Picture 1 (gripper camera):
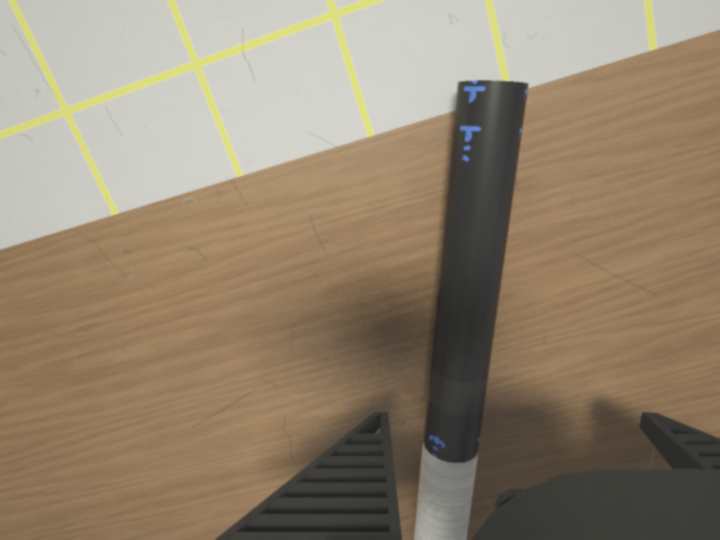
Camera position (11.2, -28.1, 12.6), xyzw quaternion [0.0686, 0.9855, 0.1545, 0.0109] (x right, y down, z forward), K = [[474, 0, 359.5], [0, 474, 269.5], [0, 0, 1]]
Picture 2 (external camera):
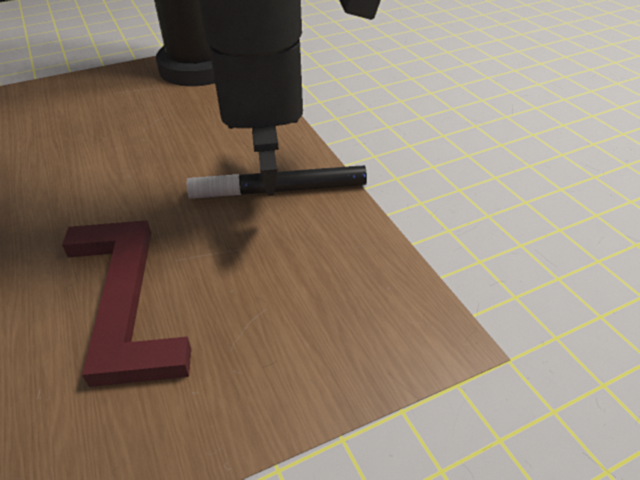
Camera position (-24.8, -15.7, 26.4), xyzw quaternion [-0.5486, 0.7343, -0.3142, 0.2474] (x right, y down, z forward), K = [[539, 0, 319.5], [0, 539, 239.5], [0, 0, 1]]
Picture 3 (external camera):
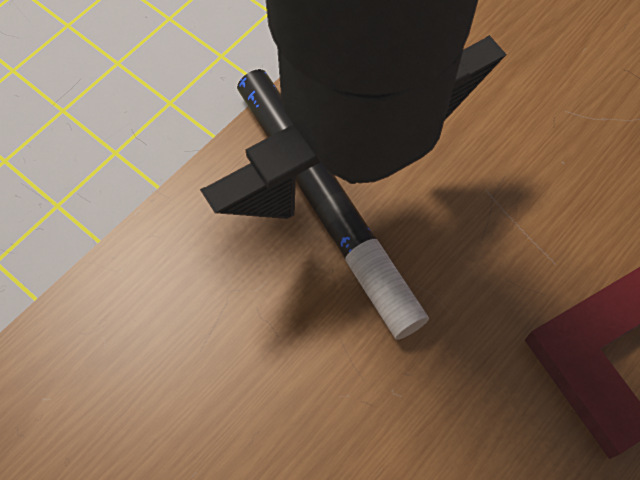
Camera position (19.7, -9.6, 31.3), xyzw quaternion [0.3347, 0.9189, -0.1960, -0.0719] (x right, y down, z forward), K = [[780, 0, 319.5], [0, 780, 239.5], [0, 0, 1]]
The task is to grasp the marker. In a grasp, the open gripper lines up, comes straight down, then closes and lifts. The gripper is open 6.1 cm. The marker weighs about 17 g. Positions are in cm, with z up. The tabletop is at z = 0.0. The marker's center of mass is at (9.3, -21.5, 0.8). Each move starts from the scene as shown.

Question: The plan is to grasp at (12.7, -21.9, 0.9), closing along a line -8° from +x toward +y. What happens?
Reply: A finger hits the marker on the way in.

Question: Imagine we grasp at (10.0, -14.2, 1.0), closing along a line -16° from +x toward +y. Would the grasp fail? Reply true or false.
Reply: true

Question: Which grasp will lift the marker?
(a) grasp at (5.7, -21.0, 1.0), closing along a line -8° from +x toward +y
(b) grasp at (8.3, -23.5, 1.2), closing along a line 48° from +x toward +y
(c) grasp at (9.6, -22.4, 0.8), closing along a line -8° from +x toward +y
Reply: (c)

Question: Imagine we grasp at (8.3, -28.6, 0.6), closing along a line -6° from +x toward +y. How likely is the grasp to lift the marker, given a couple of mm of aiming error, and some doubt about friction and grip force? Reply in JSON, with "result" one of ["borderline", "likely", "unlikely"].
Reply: {"result": "borderline"}

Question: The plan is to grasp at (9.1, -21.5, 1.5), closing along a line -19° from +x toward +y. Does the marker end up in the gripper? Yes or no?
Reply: No

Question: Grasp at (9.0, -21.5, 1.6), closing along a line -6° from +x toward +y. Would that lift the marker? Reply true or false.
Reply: false
